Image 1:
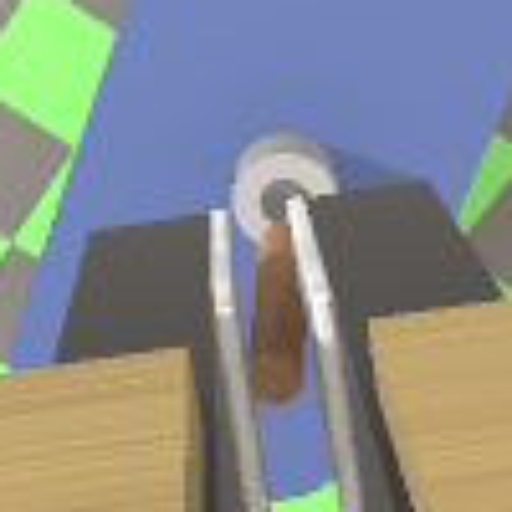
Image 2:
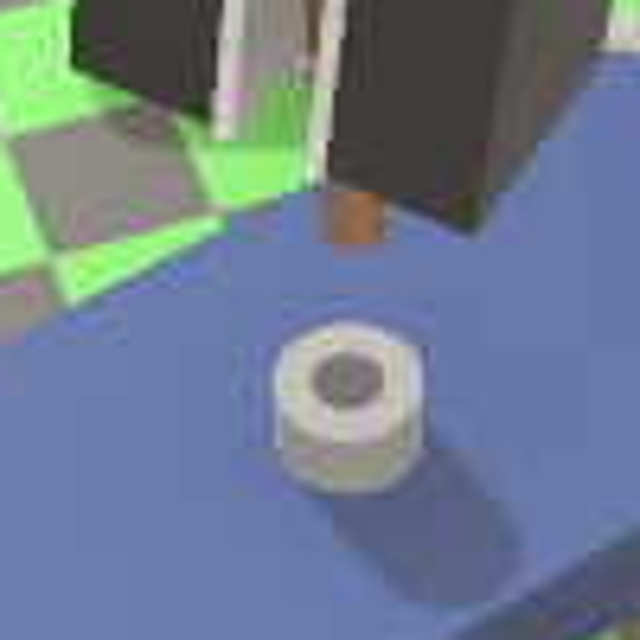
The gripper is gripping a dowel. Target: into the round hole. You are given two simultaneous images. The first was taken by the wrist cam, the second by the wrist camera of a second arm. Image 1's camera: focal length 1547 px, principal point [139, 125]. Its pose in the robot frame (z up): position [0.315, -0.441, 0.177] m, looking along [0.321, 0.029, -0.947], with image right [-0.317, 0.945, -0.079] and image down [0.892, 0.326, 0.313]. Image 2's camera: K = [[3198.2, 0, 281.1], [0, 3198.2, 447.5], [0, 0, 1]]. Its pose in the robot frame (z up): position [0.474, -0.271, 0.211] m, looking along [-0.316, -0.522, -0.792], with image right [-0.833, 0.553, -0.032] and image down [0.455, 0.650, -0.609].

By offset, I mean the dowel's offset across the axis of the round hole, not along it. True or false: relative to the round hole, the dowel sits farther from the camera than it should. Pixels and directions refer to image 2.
True

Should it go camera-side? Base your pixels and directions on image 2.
Yes.

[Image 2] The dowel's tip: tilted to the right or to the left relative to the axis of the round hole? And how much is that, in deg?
Can't tell exactly from this view: probably between 9.0° left and 24.0° right. I'd look again from closer, or from another side.

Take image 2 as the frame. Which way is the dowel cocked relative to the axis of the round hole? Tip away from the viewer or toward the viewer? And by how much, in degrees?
Can't tell exactly from this view: somewhere between 28.0° toward and 9.0° away. I'd look again from closer, or from another side.
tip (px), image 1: [283, 243]
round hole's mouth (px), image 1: [284, 202]
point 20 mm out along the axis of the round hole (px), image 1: [286, 265]
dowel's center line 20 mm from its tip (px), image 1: [279, 320]
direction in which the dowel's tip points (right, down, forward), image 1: [0.11, -0.32, 0.94]
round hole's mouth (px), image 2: [348, 381]
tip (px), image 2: [355, 225]
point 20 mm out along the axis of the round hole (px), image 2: [344, 227]
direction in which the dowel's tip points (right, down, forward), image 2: [0.06, 0.62, 0.78]
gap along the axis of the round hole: 18.2 mm
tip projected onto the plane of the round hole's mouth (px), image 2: [358, 365]
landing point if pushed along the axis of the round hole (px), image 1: [282, 187]

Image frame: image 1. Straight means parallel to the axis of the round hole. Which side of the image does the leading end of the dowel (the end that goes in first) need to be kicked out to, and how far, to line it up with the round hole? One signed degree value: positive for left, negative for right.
1.9°
